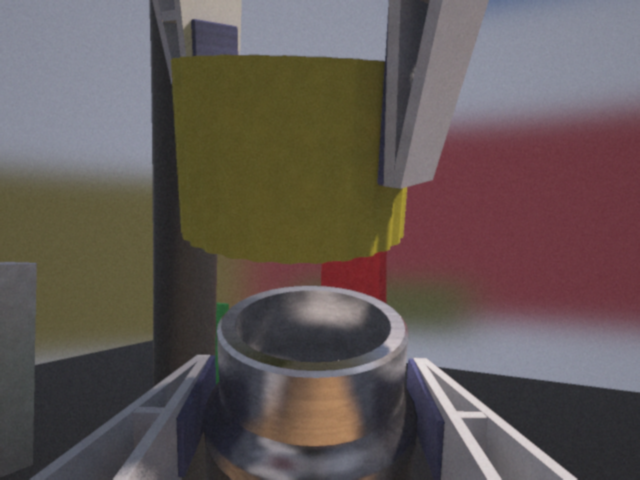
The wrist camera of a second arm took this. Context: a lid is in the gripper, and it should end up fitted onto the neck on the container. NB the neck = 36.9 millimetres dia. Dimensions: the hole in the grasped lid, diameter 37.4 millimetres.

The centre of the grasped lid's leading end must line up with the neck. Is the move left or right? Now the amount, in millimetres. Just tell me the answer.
right, 4.1 mm
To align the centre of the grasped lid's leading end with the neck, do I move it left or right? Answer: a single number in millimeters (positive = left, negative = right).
-4.1
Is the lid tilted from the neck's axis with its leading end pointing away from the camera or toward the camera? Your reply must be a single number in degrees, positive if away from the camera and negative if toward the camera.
0
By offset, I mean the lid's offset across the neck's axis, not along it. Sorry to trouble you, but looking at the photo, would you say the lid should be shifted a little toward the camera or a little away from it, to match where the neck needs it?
toward
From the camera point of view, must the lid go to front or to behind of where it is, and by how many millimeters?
To front, 5.4 mm
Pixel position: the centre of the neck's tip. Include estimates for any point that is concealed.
(313, 320)
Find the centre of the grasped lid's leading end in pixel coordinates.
(293, 227)
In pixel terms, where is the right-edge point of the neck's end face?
(403, 321)
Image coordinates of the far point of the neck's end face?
(312, 286)
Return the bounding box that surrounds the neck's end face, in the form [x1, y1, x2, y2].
[221, 286, 404, 370]
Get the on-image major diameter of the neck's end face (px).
184 px
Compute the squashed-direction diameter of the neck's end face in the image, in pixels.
84 px
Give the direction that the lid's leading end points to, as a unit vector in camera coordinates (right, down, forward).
[-0.03, 0.96, 0.29]
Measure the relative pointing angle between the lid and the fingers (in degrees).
0°
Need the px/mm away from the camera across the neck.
2.3
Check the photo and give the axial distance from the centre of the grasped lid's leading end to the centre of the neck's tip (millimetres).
17.4 mm
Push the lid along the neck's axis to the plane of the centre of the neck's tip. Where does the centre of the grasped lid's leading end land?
(292, 308)
